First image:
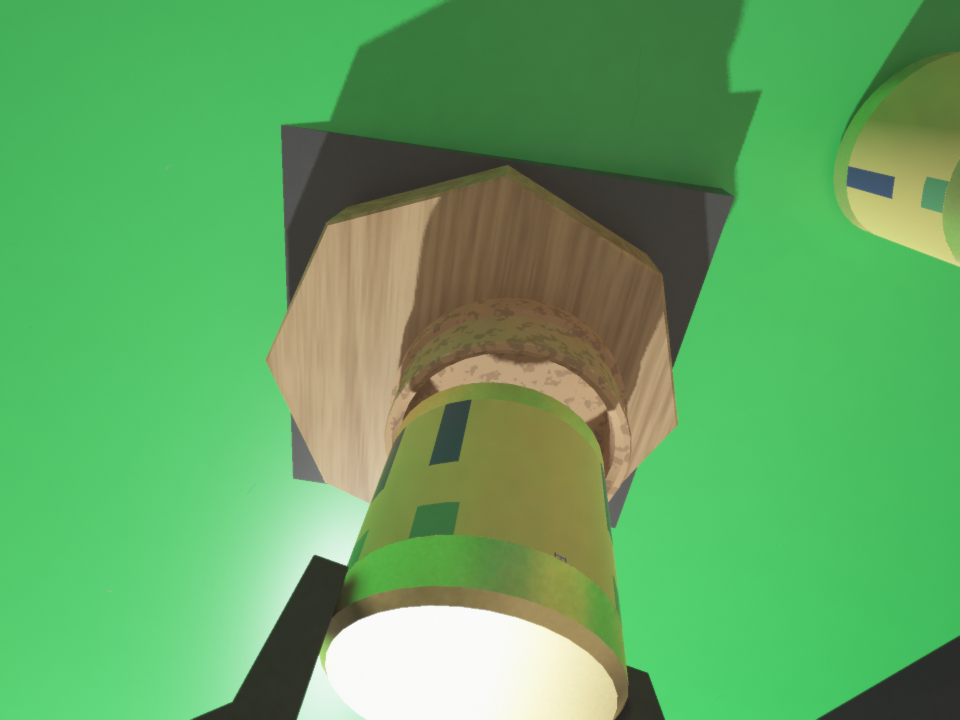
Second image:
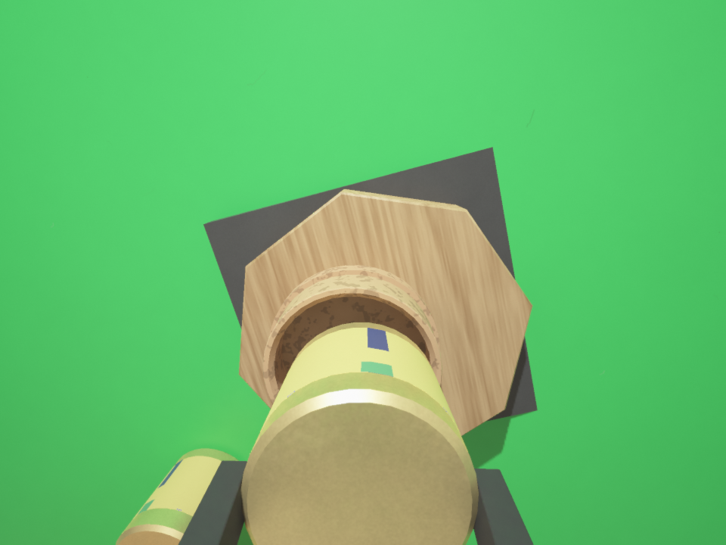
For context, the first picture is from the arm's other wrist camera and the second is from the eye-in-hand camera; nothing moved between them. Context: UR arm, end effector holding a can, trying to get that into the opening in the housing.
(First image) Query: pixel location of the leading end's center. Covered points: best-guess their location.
x=496, y=462
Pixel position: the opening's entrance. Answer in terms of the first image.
x=506, y=452
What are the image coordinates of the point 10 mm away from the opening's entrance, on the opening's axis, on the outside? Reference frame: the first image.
x=505, y=476
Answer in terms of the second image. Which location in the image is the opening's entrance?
x=352, y=373
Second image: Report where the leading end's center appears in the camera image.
x=361, y=393
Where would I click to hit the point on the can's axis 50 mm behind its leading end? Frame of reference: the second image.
x=359, y=485
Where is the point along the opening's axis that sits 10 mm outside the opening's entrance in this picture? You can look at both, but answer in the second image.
x=351, y=387
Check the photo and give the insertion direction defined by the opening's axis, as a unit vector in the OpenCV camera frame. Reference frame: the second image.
[0.01, -0.26, 0.97]
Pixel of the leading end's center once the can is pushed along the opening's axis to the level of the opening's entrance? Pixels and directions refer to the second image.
x=361, y=379
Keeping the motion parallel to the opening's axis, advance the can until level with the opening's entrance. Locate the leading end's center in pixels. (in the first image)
x=498, y=441
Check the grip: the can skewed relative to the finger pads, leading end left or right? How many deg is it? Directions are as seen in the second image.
left, 1 deg
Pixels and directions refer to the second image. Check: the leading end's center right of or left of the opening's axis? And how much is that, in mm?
right, 4 mm
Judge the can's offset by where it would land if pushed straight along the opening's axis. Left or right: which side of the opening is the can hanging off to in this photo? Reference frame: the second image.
right
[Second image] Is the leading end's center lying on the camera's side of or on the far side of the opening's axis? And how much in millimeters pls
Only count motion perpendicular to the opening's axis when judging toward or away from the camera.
far side, 3 mm
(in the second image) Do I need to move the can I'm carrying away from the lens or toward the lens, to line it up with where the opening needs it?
I need to move it toward the lens.
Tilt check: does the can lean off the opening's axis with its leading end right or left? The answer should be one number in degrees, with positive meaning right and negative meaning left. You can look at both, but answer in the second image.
0
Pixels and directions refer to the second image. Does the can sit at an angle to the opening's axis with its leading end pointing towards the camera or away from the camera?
away
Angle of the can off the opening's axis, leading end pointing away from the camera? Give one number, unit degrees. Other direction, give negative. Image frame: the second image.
6
